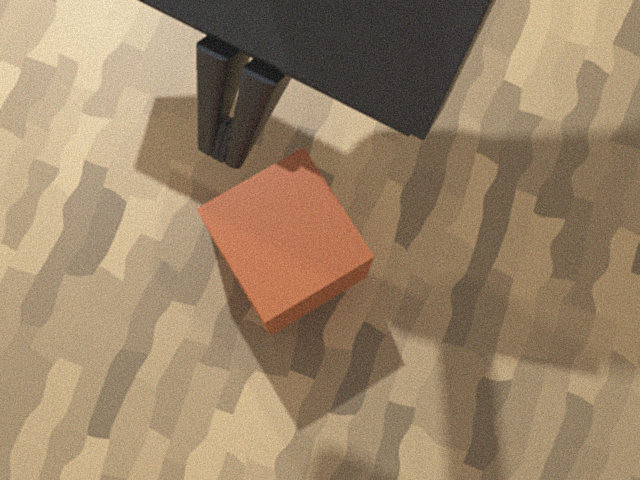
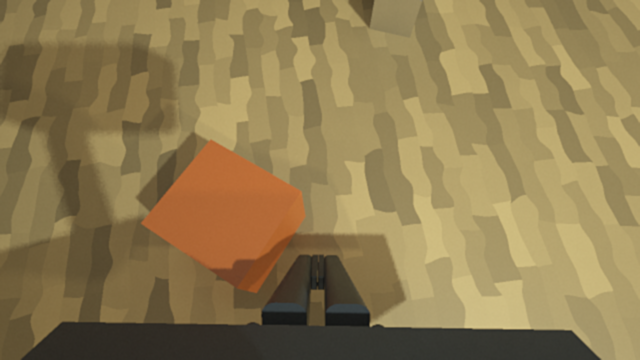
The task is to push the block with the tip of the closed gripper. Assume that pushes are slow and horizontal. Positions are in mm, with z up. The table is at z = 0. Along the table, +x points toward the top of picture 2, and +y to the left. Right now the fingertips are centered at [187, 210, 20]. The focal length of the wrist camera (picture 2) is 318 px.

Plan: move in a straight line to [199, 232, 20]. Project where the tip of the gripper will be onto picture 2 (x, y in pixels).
[268, 234]

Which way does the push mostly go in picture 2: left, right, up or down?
left

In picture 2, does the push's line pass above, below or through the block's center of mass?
Through it

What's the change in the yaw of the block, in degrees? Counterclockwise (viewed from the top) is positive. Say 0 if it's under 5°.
0

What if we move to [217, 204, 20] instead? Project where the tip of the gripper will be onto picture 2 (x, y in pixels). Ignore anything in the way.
[330, 195]
